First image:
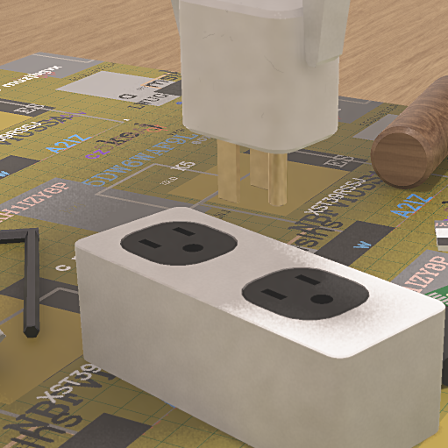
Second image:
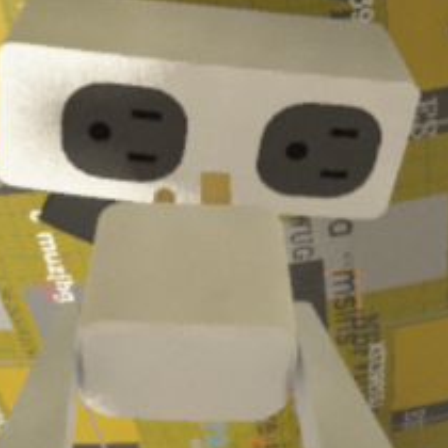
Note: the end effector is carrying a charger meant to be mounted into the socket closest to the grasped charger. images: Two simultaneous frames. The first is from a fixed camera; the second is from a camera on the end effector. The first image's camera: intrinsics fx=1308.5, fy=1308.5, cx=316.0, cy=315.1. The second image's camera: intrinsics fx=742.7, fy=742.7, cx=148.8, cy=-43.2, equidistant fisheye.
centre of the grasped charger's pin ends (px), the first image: (260, 198)
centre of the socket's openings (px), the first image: (305, 292)
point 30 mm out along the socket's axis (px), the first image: (305, 183)
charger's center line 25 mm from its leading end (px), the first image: (259, 105)
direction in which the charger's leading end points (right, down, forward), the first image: [-0.01, 0.90, 0.44]
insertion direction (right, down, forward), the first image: [-0.01, 0.90, 0.43]
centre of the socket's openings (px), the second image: (123, 134)
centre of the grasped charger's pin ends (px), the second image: (190, 196)
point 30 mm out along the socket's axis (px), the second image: (111, 209)
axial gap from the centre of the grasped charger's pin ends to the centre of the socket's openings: 21 mm
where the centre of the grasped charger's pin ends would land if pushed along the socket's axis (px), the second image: (191, 144)
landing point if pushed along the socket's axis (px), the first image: (261, 273)

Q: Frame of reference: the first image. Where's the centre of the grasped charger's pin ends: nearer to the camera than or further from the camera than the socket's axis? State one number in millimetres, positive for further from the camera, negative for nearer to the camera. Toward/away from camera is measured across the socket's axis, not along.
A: 12

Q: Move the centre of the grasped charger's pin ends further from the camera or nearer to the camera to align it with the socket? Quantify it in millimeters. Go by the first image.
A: 12 mm nearer
